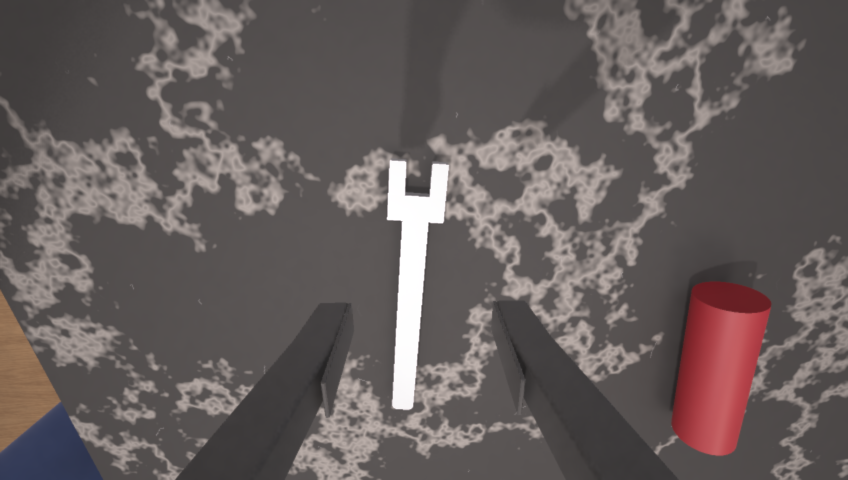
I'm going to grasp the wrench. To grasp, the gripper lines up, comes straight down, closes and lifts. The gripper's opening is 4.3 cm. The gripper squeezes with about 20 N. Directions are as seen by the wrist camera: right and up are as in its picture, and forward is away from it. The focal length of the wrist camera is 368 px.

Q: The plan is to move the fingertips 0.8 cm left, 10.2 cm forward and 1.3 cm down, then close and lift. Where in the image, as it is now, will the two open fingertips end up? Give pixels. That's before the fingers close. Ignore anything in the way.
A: [372, 303] and [445, 302]

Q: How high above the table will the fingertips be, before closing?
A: 0.5 cm

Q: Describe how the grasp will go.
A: It's held firmly, and lifts cleanly.
